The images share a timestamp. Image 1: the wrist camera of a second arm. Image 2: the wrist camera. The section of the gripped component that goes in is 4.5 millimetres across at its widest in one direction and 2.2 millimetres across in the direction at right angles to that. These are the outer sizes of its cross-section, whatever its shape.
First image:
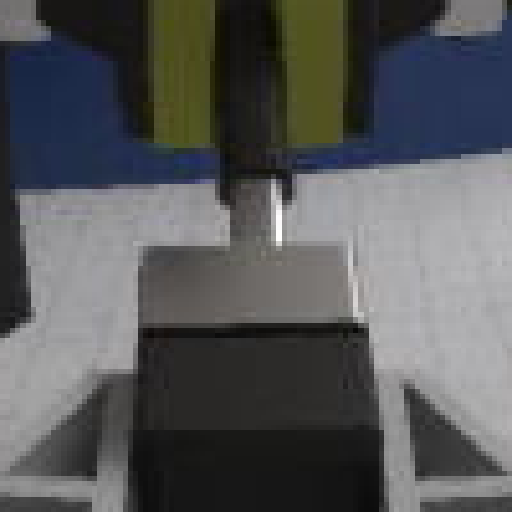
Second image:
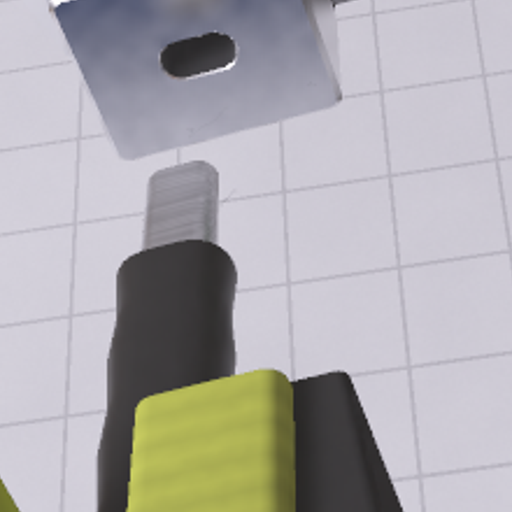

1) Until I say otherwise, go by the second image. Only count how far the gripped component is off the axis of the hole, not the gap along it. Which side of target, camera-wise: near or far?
Far.
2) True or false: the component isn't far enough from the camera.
False
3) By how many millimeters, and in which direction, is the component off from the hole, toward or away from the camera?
2.0 mm away from the camera
